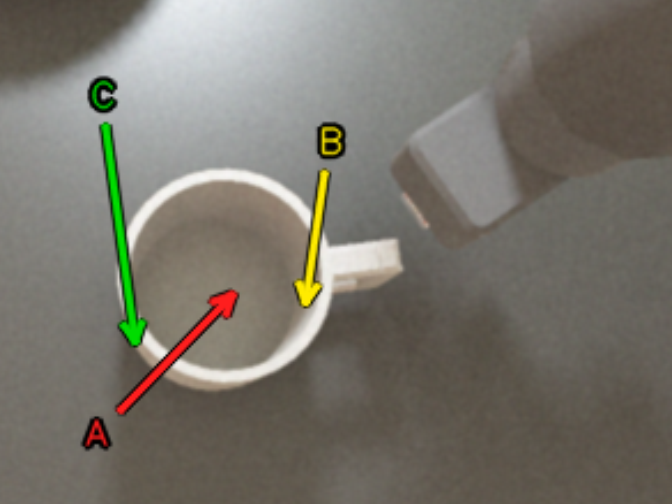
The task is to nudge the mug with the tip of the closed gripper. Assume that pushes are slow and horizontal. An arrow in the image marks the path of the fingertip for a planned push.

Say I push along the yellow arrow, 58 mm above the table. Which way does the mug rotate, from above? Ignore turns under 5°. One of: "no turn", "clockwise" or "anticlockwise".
clockwise
